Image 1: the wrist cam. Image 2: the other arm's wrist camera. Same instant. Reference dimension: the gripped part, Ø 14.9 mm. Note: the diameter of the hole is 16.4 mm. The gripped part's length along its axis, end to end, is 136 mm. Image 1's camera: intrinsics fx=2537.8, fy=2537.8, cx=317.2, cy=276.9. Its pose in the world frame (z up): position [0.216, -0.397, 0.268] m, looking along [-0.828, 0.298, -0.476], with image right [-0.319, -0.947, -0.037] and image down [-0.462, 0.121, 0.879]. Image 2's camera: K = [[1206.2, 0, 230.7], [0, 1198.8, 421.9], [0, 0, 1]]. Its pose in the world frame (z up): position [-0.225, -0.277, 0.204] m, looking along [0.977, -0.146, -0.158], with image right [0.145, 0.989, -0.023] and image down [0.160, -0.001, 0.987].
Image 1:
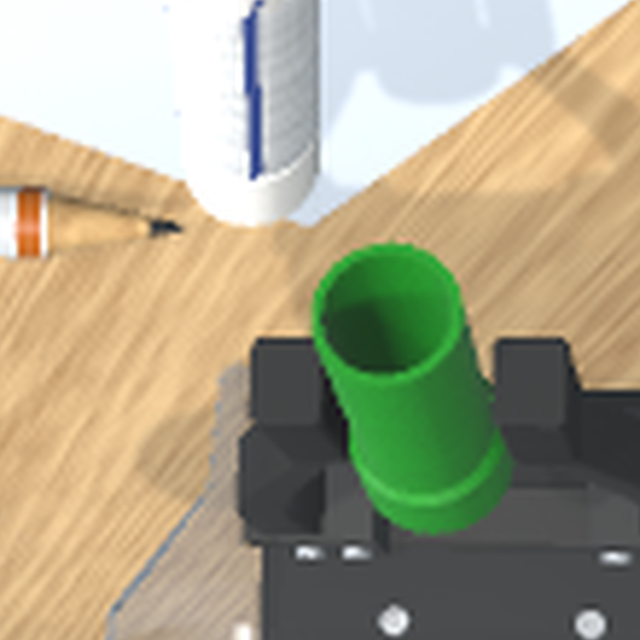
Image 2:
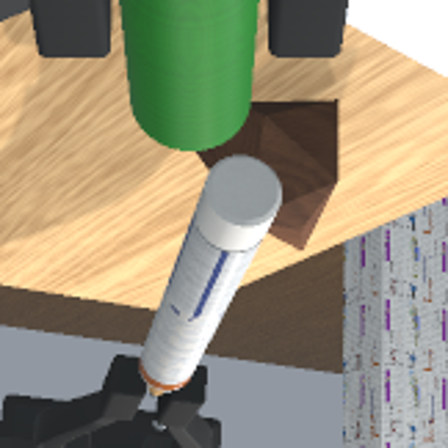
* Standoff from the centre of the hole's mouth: 37.8 mm
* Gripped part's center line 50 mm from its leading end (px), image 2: (201, 286)
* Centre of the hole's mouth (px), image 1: (386, 313)
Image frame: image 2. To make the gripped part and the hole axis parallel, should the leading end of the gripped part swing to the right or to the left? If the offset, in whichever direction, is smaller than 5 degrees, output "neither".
Left
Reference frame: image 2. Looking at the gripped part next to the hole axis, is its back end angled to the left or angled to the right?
Left
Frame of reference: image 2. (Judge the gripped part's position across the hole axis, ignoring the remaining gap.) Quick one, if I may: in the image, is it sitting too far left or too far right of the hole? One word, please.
right
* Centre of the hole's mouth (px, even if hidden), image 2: (190, 96)
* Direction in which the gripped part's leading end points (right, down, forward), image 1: [0.00, 0.37, 0.93]
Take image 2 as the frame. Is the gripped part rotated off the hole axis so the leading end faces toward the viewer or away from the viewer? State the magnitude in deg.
Away, 2 degrees
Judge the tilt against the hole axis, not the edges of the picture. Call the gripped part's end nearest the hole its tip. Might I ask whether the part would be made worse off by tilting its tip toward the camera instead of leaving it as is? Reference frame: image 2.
No
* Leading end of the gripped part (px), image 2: (244, 188)
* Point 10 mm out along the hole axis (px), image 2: (190, 126)
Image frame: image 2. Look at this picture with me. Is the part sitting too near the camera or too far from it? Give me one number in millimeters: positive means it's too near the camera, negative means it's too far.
-2.4 mm
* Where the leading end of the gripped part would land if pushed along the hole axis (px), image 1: (306, 299)
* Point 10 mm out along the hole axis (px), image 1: (375, 281)
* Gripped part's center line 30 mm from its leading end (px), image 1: (246, 44)
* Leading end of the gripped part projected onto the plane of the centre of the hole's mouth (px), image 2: (253, 85)
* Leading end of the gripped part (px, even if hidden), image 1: (252, 167)
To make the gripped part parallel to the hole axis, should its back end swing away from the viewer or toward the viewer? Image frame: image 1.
Away
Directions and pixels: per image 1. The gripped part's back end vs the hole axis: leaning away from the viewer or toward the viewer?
Toward
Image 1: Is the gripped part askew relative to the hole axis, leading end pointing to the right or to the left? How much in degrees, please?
Left, 8 degrees
